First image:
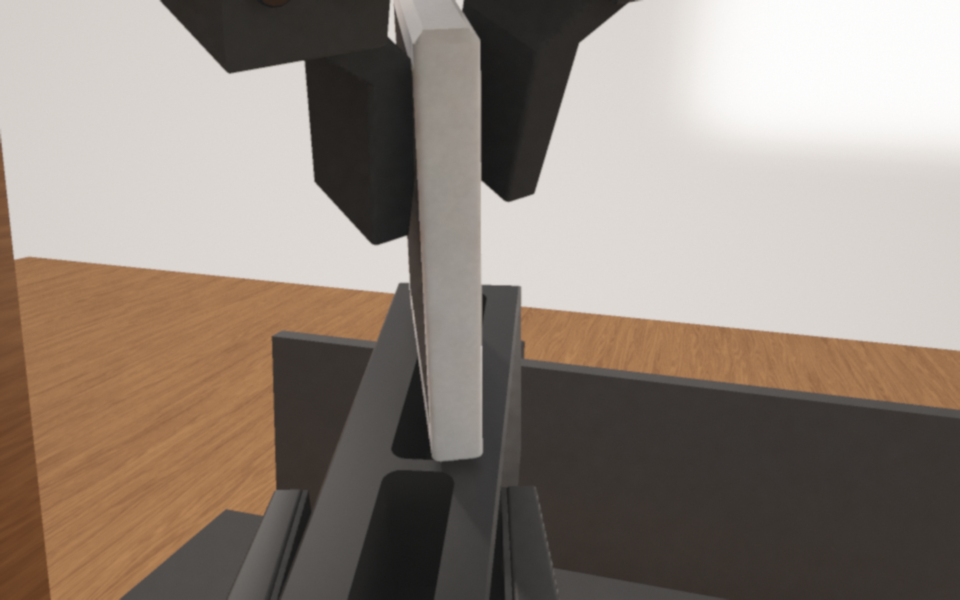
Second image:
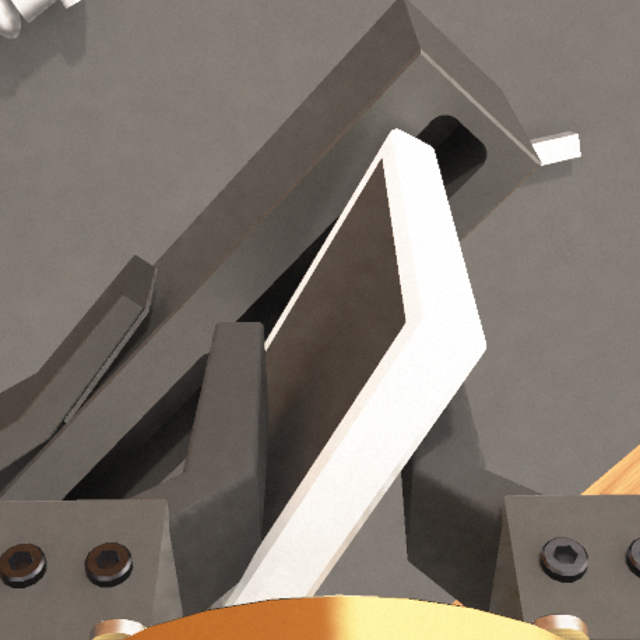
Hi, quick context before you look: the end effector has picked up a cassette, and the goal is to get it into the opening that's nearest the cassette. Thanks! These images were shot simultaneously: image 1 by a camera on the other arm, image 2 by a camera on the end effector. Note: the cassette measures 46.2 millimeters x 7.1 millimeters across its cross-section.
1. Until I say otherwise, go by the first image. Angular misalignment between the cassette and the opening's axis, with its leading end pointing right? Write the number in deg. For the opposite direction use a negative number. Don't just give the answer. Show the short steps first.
Leading end at [441, 370]
50 mm back along its center line: [430, 66]
If it were straight, that would be at [424, 64]
The difference has a component of 6.1 px right
At about 7.47 px/mm, that's 6.1 / 7.47 = 0.8 mm
Its rear end leans asin(0.8 / 50) = 1° that way, so its leading end points left
Answer: -1
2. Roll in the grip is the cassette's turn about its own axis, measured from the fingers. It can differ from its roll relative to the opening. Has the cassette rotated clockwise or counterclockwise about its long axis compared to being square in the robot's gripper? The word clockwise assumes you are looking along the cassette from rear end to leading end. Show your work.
Across its leading end, its midline runs from [426, 372] to [456, 369]
Square in the fingers, that would run from [429, 376] to [453, 365]
So it's rolled about 29° clockwise
Answer: Clockwise
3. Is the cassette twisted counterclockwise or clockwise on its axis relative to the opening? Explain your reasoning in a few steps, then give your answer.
Across its leading end, its midline runs from [426, 372] to [456, 369]
Matched to the opening, that would run from [427, 369] to [456, 371]
So it's rolled about 14° counterclockwise
Answer: Counterclockwise
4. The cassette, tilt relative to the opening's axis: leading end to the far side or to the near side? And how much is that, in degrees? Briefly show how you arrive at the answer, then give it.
If it were straight, the cassette would be seen about 55° from end-on
It's seen about 54° from end-on
Its rear end leans 55 - 54 = 1° to the near side, so its leading end points to the far side
Answer: 1 degree to the far side
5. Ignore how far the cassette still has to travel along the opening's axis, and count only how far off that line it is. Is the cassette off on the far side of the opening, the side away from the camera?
No
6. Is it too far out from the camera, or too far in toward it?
Too far in toward the camera, 3.3 mm.
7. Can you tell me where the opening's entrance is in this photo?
[445, 362]
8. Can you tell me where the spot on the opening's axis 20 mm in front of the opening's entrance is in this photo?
[439, 257]
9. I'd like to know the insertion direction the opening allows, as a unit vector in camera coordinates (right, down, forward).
[0.02, 0.87, 0.50]
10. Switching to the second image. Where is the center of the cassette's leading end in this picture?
[336, 265]
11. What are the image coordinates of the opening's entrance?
[352, 249]
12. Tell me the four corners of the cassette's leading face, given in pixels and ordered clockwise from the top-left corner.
[396, 134], [425, 149], [282, 382], [255, 369]
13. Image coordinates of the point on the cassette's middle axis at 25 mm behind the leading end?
[338, 345]
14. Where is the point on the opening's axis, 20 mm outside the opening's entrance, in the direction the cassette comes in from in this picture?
[355, 306]
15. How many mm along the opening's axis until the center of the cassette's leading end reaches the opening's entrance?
0.7 mm
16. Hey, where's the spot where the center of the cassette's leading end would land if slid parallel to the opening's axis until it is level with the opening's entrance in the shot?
[336, 263]
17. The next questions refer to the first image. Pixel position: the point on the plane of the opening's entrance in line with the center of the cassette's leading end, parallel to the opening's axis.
[441, 374]
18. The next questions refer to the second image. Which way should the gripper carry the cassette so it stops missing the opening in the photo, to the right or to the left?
It should carry it to the right.
